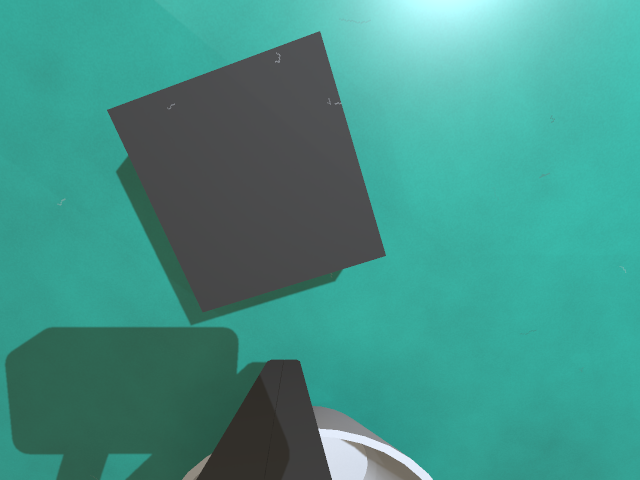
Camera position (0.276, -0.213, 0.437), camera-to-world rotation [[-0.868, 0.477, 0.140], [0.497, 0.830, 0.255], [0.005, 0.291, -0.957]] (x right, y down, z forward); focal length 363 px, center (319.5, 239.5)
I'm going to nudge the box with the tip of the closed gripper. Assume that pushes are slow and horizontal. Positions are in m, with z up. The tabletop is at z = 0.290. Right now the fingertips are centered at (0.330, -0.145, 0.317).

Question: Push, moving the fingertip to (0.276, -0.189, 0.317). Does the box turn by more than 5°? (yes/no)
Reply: yes

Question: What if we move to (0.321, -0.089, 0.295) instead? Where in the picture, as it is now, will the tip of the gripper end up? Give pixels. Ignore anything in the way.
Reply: (366, 414)

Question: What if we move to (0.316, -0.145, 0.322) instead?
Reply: (315, 354)

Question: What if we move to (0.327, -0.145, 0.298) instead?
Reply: (293, 333)

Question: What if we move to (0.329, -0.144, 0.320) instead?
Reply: (286, 367)
